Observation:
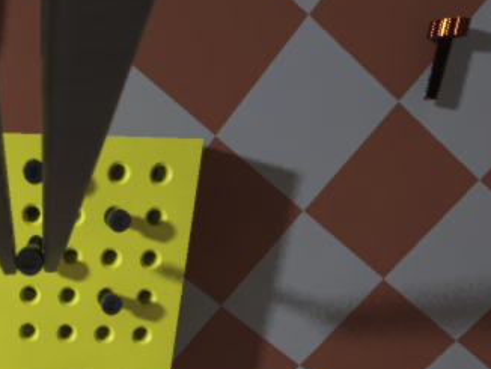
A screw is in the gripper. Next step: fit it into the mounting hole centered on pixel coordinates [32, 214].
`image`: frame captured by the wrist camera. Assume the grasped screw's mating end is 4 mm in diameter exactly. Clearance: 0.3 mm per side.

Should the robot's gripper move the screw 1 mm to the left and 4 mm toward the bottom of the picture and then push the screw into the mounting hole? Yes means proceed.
No. That move goes the wrong way. Swing the screw's rear end 5 deg to the right, pivoting on its leading end. Shift the screw 1 mm to the left and 4 mm toward the top of the picture. Then push it straight in.
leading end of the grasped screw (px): (36, 242)
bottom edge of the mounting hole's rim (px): (32, 222)
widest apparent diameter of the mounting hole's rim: 17 px
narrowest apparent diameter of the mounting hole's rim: 16 px
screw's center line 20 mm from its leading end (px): (30, 258)
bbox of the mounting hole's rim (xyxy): [24, 206, 40, 222]
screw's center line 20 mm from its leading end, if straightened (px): (38, 257)
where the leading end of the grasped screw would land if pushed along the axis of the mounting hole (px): (34, 229)
